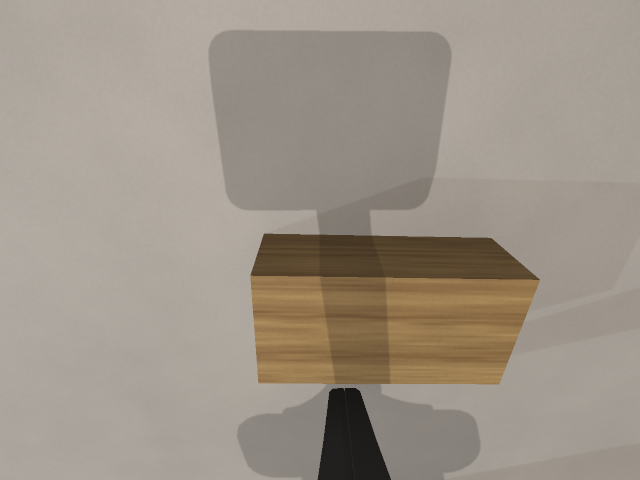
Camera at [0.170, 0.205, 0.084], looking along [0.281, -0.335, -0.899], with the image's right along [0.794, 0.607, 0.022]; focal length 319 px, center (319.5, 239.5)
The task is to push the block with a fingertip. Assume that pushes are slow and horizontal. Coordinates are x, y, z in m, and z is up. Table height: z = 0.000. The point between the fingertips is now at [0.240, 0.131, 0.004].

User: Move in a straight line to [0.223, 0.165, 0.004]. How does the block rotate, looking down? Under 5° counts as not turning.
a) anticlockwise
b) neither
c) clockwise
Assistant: b

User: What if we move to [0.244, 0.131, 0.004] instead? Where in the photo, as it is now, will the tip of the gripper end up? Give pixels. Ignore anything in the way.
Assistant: [351, 398]
